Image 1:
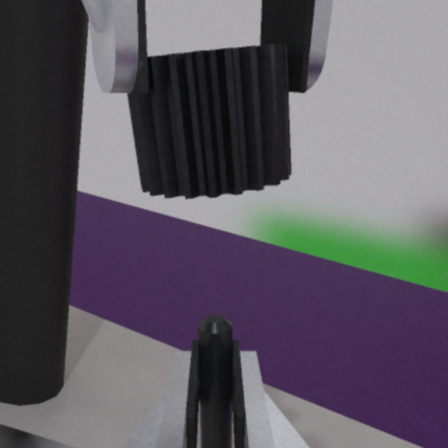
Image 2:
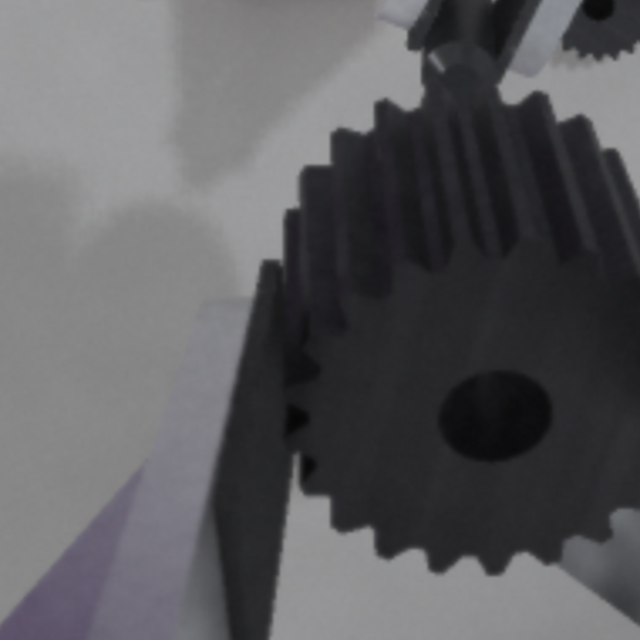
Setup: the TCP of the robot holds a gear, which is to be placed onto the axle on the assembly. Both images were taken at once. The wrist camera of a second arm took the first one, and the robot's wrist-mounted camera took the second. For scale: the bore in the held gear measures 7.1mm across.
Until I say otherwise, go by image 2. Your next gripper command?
Swing the gear's rear end 5 degrees left, pivoting on its leading end. Move the gear 1.3 mm to the far side. Then guide it straight on.
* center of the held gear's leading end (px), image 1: [216, 179]
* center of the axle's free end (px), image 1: [215, 318]
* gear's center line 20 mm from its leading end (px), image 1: [204, 54]
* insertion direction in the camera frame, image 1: [0.01, 0.94, 0.34]
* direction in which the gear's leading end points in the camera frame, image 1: [0.09, 0.92, 0.37]
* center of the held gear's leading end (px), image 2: [462, 239]
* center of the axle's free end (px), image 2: [459, 83]
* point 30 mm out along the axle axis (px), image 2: [461, 276]
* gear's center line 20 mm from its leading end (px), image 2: [495, 414]
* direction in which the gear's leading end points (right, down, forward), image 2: [-0.11, -0.46, 0.88]
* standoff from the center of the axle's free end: 27.1 mm
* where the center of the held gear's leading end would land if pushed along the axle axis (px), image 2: [459, 70]
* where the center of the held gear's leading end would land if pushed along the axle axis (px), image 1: [217, 321]
